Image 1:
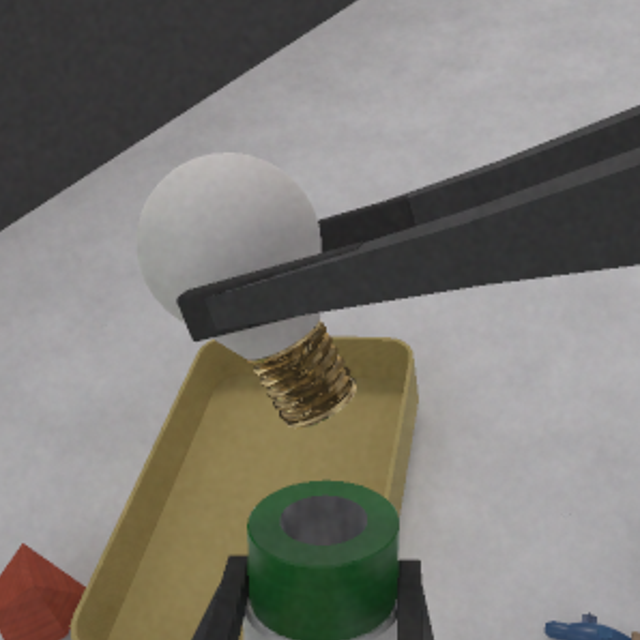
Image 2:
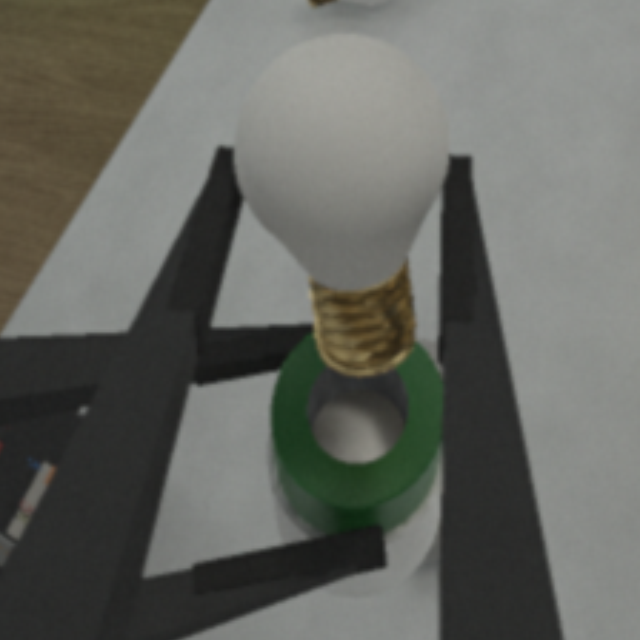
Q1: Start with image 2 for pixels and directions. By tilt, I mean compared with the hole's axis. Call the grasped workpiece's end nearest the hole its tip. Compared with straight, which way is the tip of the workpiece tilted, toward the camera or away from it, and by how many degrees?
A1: Toward the camera, 26°

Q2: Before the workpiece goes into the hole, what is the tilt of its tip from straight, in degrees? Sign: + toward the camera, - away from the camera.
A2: +26°

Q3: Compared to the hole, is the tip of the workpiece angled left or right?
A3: Right.

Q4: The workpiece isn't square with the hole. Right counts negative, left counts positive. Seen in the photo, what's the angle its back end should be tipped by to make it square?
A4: -6°

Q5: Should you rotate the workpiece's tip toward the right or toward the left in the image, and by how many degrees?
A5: Toward the left, 6°

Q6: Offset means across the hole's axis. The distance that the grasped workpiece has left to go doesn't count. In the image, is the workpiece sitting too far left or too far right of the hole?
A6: Right

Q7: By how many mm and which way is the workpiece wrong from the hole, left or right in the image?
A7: 1.6 mm right

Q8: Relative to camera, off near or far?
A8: Far

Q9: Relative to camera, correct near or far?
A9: Near

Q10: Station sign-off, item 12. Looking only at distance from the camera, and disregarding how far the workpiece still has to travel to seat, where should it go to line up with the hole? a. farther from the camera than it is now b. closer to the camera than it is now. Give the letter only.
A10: b
